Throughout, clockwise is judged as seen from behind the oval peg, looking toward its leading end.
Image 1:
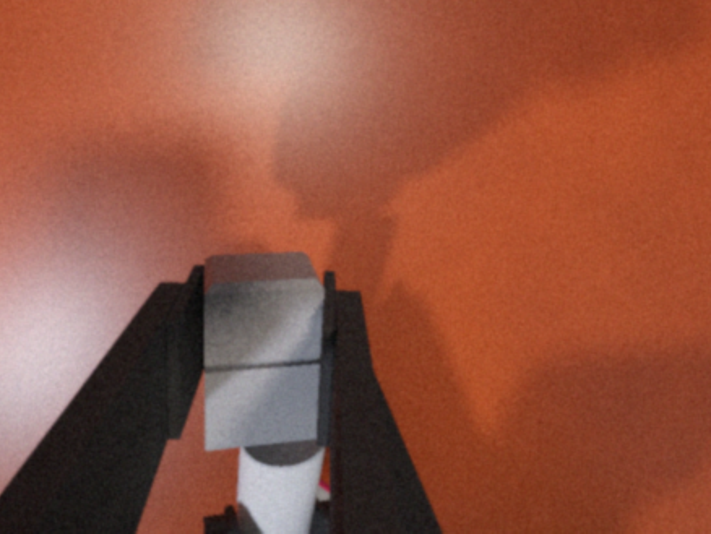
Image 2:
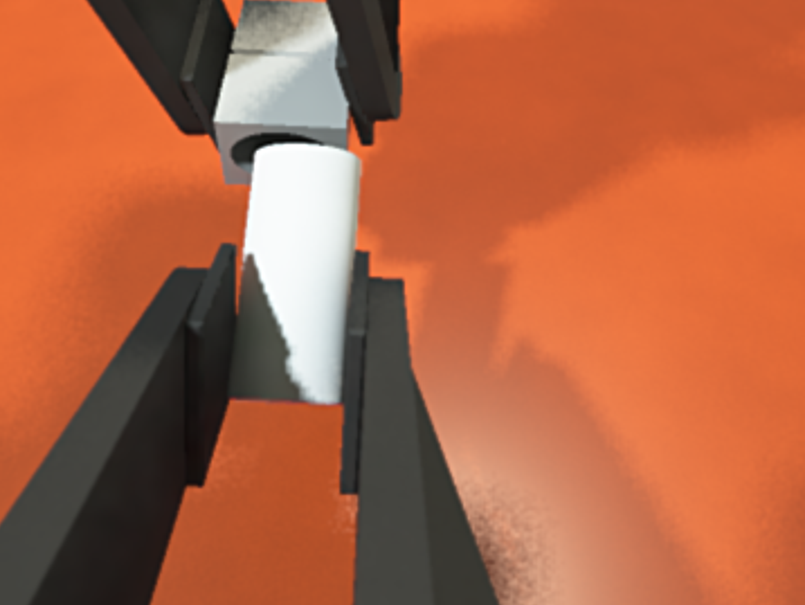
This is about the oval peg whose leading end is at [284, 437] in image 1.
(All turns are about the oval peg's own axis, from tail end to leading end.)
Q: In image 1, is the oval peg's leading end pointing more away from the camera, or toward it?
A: toward
